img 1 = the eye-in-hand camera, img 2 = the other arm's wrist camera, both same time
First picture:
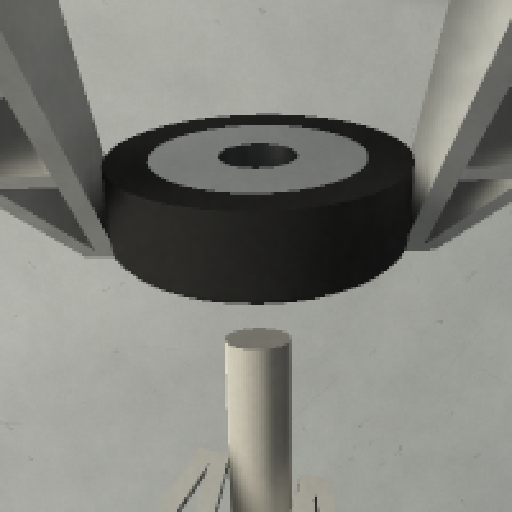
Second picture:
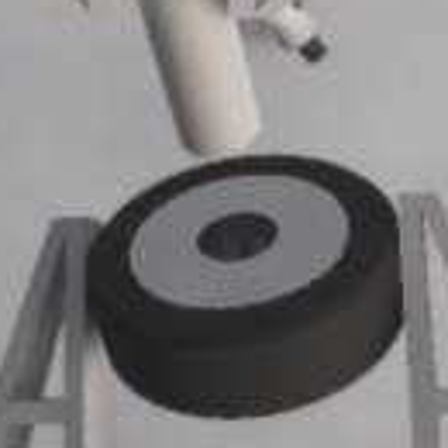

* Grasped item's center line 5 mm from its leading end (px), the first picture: (258, 198)
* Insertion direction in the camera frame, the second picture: [-0.23, -0.72, -0.66]
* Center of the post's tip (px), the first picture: (257, 338)
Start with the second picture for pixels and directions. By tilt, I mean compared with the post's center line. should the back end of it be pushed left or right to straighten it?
right
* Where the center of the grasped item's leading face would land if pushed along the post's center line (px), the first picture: (261, 345)
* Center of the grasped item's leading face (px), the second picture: (237, 236)
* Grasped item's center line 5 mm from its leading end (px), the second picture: (245, 273)
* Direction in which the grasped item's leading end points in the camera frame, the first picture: [0.02, 0.84, 0.54]
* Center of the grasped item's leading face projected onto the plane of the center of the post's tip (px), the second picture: (212, 147)
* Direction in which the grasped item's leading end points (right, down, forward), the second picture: [-0.20, -0.83, -0.52]
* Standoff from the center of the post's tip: 1.28 cm
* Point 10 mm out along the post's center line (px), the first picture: (256, 259)
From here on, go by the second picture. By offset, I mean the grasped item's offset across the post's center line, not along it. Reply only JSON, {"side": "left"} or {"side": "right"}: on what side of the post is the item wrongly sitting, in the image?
{"side": "left"}
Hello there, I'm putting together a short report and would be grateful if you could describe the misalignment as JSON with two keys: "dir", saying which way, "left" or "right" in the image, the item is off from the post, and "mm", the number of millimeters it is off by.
{"dir": "left", "mm": 1.1}
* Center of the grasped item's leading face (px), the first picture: (259, 240)
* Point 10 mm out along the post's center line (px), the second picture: (238, 200)
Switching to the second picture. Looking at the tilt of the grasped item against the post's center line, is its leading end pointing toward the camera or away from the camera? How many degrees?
Away, 10 degrees
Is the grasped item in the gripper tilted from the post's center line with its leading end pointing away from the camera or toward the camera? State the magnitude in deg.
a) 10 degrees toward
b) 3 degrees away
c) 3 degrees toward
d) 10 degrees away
d
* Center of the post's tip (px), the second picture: (219, 129)
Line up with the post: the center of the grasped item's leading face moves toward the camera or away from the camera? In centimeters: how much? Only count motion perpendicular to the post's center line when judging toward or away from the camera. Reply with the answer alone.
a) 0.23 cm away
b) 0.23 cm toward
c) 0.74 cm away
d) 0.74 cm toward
a
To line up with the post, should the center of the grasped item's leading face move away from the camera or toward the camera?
Away
